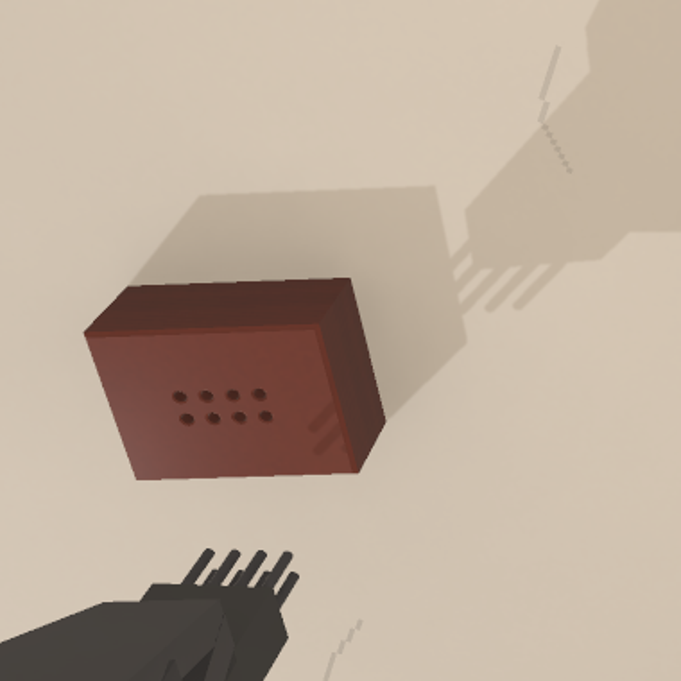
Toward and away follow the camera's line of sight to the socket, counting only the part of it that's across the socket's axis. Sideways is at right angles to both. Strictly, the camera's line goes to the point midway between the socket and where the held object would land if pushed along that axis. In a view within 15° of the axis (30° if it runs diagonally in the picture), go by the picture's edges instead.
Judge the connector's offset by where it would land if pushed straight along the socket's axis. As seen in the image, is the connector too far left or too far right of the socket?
Too far right
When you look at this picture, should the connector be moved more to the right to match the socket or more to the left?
left
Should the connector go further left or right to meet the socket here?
left
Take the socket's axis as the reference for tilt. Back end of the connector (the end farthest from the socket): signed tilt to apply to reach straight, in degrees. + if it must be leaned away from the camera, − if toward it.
-3°
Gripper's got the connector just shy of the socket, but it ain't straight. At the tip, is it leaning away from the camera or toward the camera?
Toward
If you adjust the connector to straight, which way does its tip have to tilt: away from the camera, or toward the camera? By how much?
Away from the camera, 3 degrees
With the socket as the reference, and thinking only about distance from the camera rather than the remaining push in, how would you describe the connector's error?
Further from the camera than the target
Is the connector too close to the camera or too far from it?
Too far
